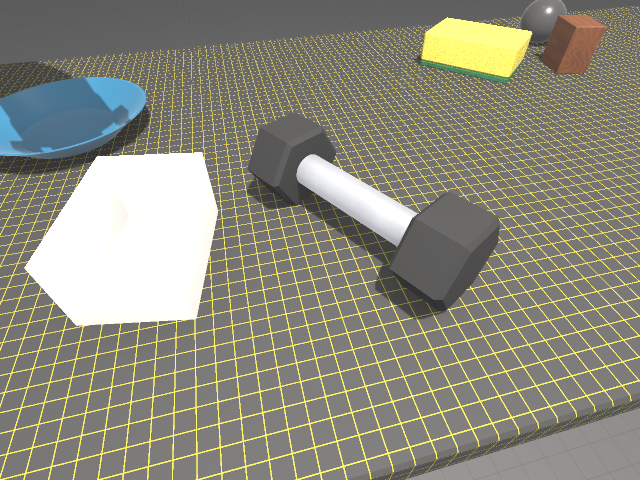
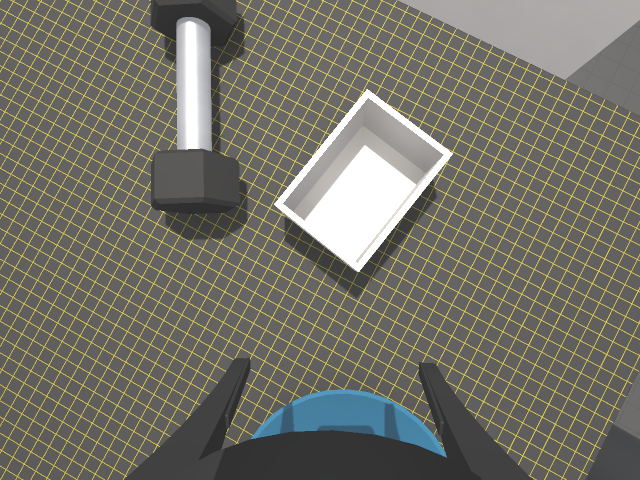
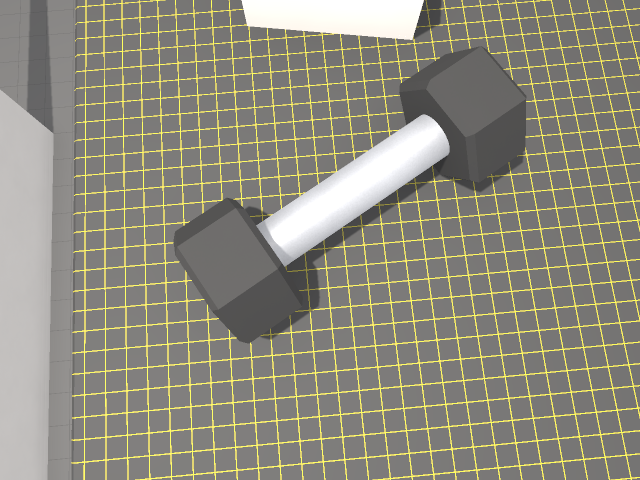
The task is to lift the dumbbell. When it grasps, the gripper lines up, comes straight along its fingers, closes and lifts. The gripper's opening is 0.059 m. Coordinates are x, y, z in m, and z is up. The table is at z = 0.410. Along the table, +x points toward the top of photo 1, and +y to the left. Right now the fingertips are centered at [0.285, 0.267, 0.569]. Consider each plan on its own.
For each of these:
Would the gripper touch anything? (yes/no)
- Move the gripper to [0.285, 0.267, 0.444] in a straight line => no
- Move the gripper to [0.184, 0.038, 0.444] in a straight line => yes
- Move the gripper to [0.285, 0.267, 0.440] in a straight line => no
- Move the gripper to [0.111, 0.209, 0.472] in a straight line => no
